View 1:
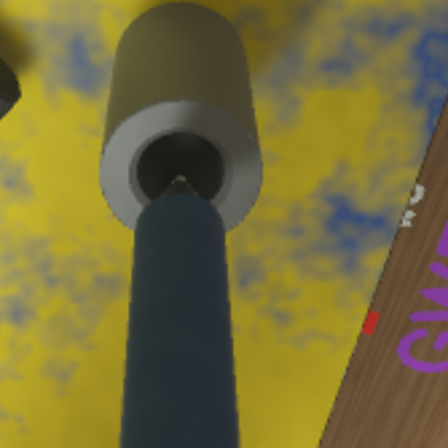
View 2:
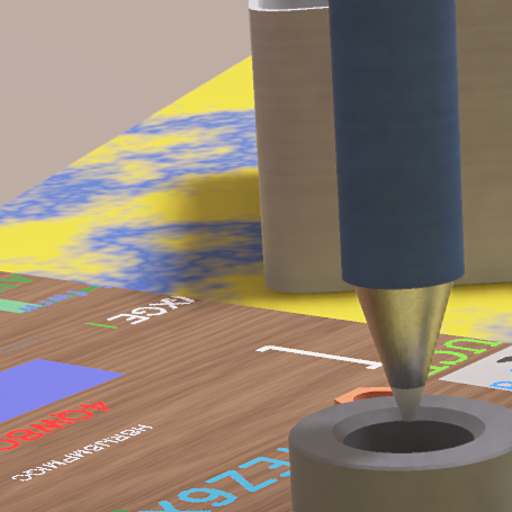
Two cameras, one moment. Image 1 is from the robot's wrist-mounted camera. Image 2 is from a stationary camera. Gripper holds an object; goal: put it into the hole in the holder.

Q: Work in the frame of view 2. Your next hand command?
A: It's lined up and straight, so guide it straight in.
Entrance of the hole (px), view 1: [180, 175]
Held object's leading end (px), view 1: [179, 179]
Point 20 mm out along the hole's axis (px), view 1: [181, 228]
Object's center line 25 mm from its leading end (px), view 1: [179, 247]
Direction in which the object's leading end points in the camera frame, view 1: [0.00, -0.50, 0.86]
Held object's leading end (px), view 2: [409, 419]
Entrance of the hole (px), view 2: [407, 429]
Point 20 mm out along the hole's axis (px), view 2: [401, 284]
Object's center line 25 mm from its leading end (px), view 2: [401, 237]
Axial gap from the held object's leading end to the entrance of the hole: 1 mm
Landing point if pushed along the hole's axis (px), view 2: [409, 429]
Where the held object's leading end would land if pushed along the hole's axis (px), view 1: [179, 175]
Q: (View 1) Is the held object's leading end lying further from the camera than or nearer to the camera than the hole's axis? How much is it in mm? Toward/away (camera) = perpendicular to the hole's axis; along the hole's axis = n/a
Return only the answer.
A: 0 mm
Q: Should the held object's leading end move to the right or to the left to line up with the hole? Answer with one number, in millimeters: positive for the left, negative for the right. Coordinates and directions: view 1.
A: 0
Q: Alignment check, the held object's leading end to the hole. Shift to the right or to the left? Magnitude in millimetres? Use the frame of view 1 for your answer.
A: 0 mm
